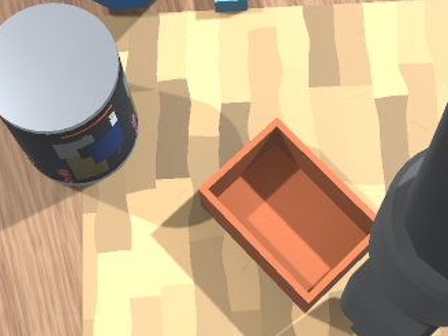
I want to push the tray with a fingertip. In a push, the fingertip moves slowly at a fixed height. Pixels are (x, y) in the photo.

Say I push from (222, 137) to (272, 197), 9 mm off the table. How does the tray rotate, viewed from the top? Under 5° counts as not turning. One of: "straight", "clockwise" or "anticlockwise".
straight
